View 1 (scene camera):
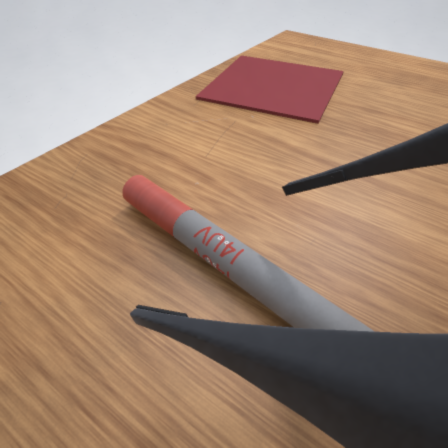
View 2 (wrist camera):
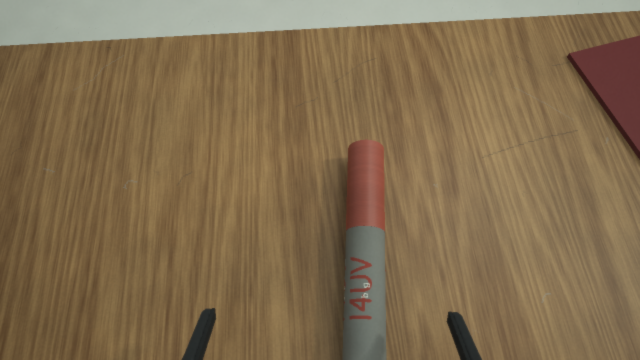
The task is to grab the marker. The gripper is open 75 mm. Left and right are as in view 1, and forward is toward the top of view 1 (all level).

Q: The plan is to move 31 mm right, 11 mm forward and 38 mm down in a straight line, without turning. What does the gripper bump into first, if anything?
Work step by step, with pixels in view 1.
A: Path of the gripper's tip: (223, 241) to (291, 280)
Height above the table: 34 mm to -4 mm
After 44 mm, a finger hits the table at (329, 233).
Answer: The table
